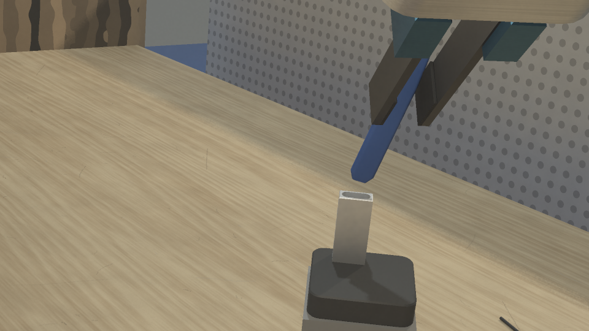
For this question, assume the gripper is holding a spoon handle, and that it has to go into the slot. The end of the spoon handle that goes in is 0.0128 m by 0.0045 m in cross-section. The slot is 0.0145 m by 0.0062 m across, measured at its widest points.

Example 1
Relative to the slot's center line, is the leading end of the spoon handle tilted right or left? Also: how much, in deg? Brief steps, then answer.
Leading end at x=358, y=180
50 mm back along its center line: x=400, y=93
If it were straight, that would be at x=370, y=86
The difference has a component of 30.9 px right
At about 2.1 px/mm, that's 30.9 / 2.1 = 14.7 mm
Its rear end leans asin(14.7 / 50) = 17° that way, so its leading end points left
Answer: Left, 17°

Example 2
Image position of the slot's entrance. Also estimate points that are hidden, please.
x=356, y=195

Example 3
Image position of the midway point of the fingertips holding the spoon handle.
x=398, y=105

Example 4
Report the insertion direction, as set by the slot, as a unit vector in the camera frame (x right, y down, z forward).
[-0.08, 0.91, 0.41]

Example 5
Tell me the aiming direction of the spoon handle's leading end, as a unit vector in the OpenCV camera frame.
[-0.37, 0.84, 0.39]

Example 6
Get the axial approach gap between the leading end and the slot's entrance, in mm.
8.5 mm

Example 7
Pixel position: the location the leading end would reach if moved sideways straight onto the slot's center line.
x=358, y=180

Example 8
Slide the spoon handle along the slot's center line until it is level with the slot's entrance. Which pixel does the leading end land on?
x=357, y=195

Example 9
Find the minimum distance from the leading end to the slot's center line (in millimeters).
0.4 mm
